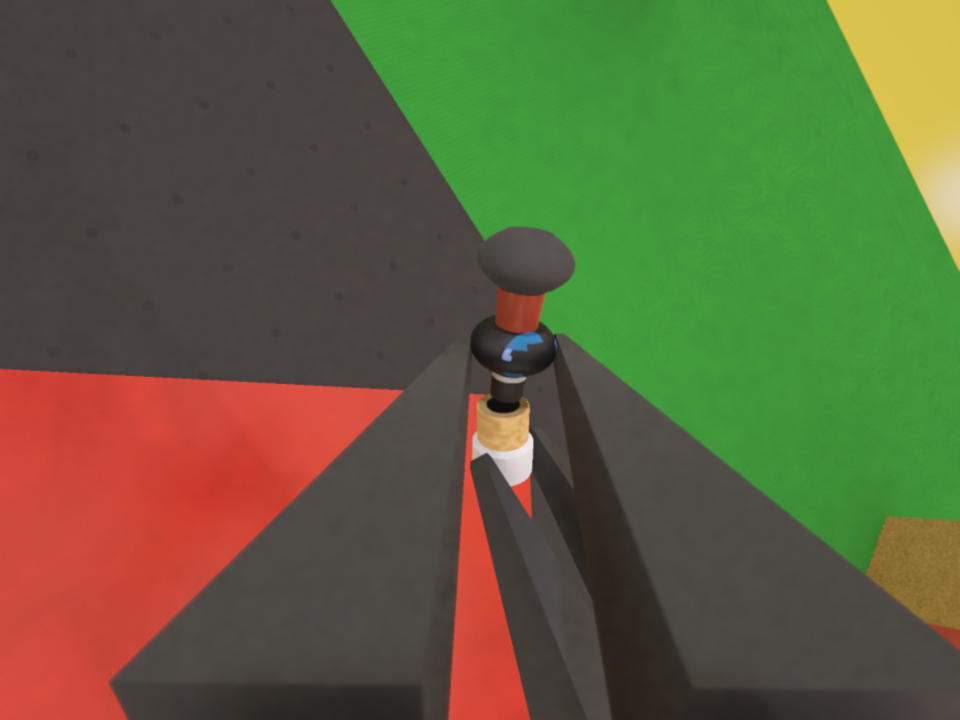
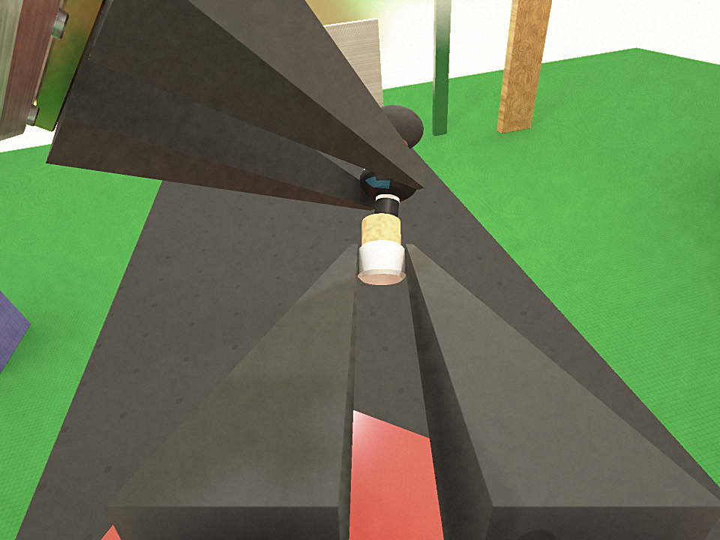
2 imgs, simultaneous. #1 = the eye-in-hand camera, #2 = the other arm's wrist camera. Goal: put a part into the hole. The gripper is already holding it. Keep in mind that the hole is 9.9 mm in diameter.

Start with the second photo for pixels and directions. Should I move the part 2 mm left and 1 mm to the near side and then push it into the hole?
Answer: Not yet. Tilt the part's tail end 6 degrees left and 4 degrees to the far side, pivoting on its tip. Then make that move, and guide it straight in.
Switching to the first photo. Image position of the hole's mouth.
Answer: (503, 404)
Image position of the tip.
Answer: (505, 394)
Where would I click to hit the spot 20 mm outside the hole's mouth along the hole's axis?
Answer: (504, 341)
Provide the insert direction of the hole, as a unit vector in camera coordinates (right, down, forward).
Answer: [0.00, 0.90, 0.44]
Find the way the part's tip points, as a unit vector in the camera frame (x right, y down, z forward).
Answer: [-0.12, 0.90, 0.42]
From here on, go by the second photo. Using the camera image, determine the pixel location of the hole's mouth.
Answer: (381, 221)
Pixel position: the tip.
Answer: (385, 217)
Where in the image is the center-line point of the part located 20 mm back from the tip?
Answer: (389, 172)
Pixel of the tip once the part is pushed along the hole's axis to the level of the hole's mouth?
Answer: (386, 222)
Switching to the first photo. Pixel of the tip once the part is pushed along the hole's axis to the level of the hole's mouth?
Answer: (505, 400)
